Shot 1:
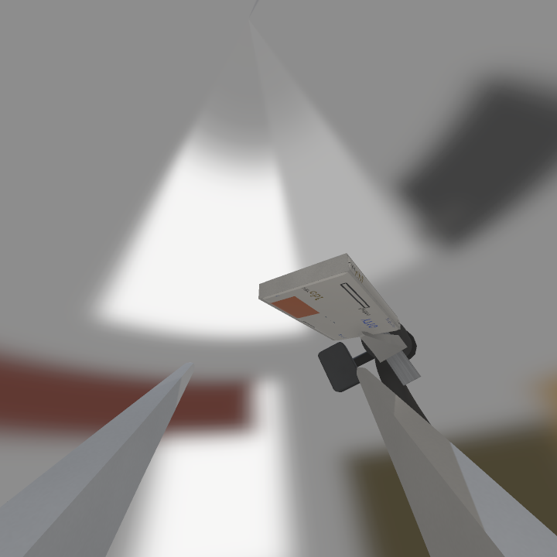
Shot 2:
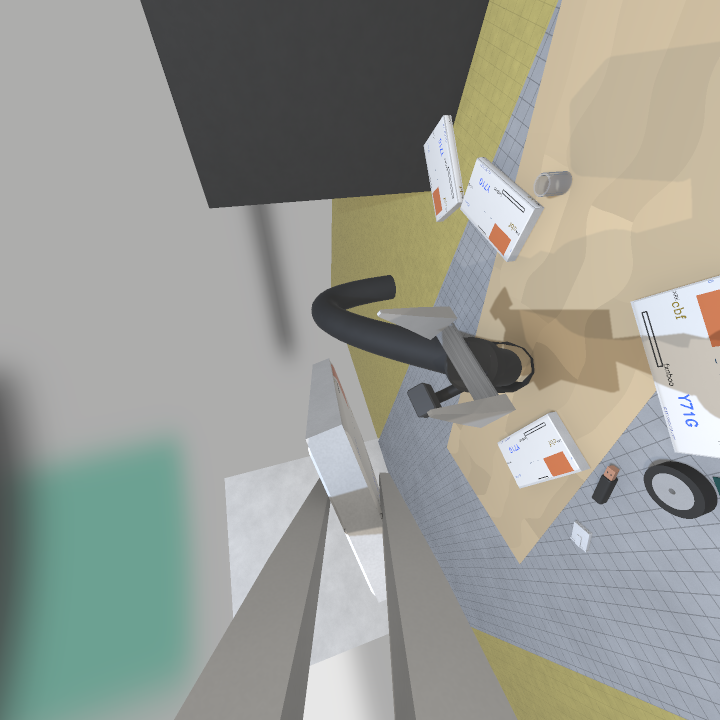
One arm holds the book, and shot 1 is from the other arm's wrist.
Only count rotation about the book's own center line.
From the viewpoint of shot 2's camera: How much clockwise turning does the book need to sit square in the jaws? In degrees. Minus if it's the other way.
22
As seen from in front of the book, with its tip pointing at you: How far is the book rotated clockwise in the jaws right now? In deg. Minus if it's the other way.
22
